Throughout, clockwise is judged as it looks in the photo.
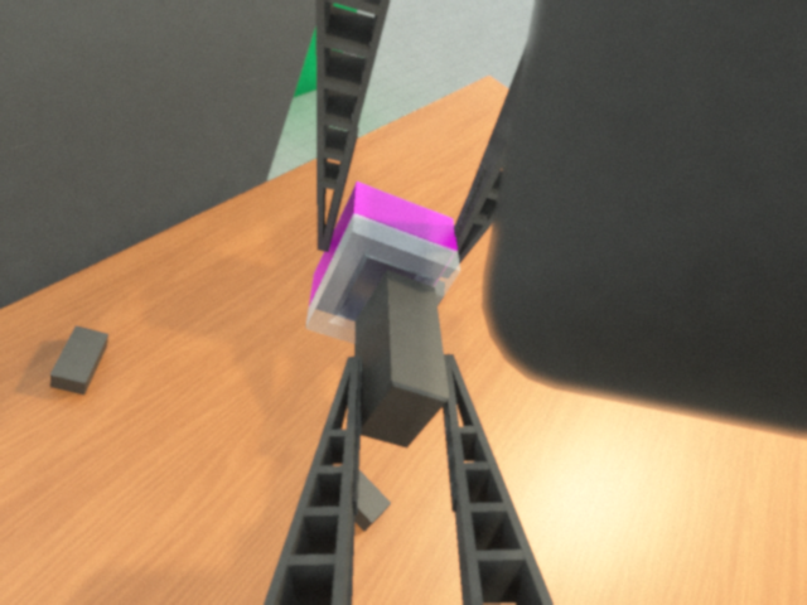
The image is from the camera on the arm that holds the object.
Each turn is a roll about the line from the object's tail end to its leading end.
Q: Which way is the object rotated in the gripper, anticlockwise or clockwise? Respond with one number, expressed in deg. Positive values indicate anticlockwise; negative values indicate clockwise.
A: -28
